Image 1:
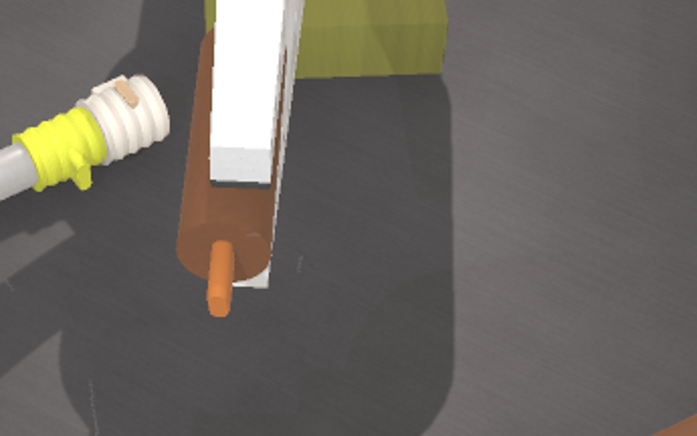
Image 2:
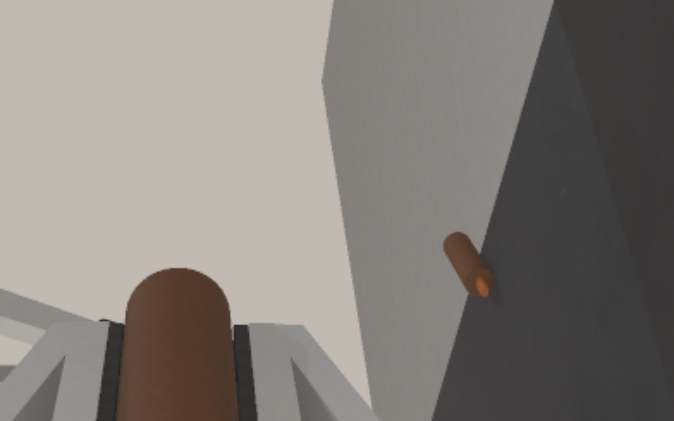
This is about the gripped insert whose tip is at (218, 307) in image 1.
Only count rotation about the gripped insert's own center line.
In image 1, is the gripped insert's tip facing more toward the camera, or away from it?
toward
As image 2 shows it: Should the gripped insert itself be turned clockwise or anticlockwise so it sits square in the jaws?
anticlockwise
